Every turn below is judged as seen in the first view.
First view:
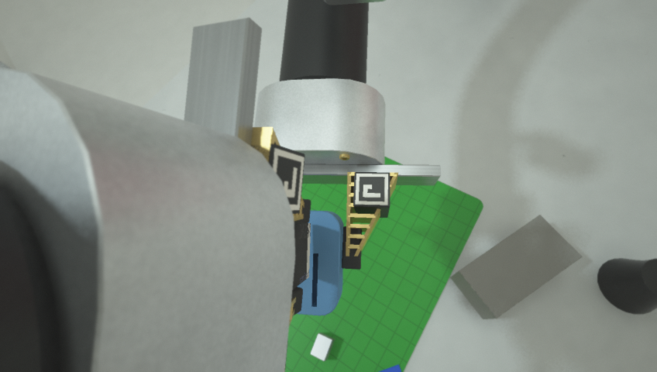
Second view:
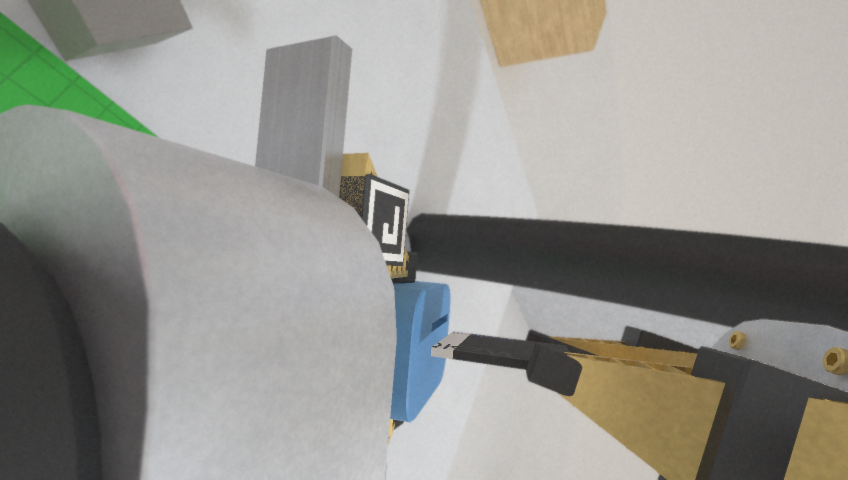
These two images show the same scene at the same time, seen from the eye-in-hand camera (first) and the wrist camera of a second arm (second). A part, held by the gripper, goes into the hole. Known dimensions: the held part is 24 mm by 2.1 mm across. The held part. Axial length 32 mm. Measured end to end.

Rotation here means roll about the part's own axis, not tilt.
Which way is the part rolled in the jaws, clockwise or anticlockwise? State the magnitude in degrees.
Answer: Anticlockwise, 4°
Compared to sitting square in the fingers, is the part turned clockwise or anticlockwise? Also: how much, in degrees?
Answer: Anticlockwise, 4°
